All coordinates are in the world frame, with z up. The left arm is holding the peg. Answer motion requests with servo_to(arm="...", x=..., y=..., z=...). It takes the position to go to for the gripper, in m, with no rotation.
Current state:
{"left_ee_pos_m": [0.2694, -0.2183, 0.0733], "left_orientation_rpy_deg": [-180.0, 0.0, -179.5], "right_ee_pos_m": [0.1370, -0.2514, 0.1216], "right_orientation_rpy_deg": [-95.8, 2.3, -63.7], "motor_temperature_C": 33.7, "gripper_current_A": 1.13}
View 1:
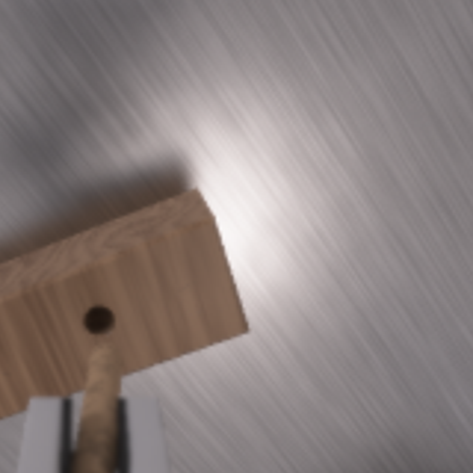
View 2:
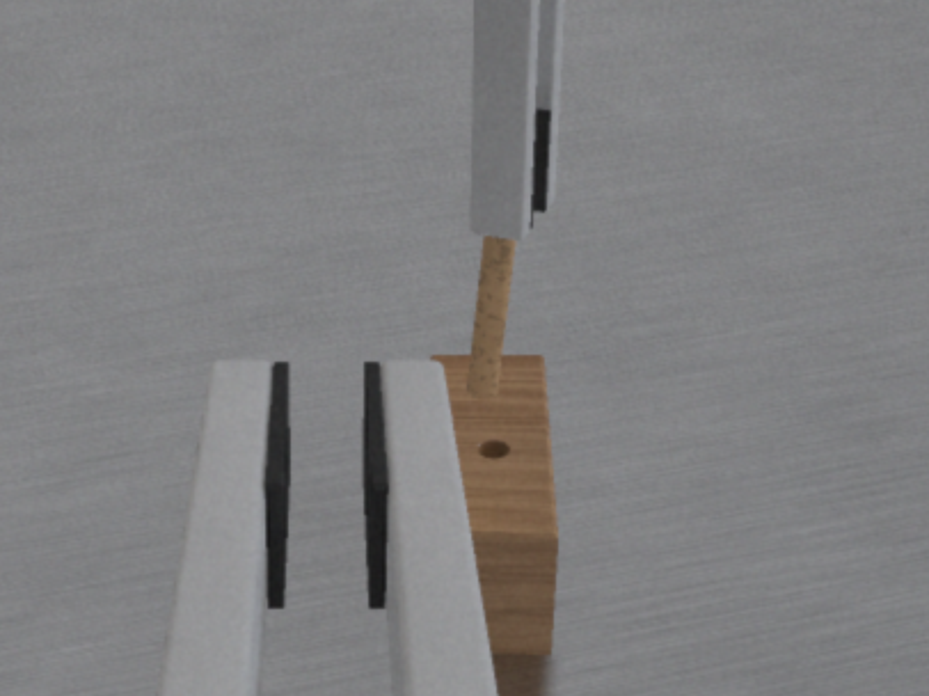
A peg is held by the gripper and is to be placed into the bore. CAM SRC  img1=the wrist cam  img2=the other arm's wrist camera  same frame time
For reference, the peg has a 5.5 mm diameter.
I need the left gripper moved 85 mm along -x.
servo_to(arm="left", x=0.1844, y=-0.2183, z=0.0733)
